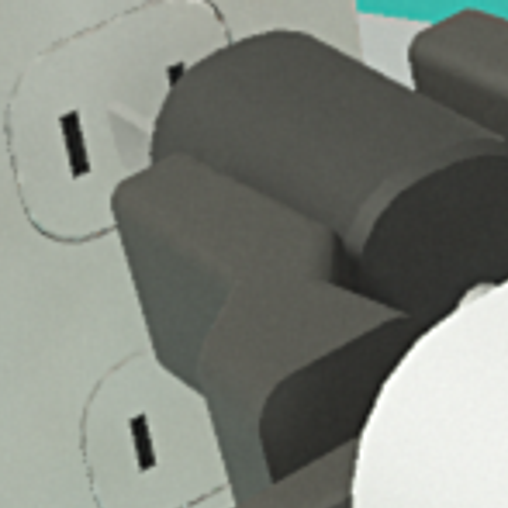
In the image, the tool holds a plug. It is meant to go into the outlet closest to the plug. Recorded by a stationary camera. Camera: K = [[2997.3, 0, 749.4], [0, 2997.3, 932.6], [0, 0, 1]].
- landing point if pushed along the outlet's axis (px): x=160, y=99
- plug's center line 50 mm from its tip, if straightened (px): x=491, y=306
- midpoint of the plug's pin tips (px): x=173, y=107
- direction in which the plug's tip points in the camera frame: [-0.59, -0.46, 0.66]
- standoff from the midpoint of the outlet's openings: 2.4 mm
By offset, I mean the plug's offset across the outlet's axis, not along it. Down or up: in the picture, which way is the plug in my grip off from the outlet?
up
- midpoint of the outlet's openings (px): x=128, y=119
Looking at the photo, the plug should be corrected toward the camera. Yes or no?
Yes
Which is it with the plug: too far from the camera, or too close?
Too far from the camera, 2.1 mm.
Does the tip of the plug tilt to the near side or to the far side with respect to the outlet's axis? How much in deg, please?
far side, 9°
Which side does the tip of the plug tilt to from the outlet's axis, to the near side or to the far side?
far side
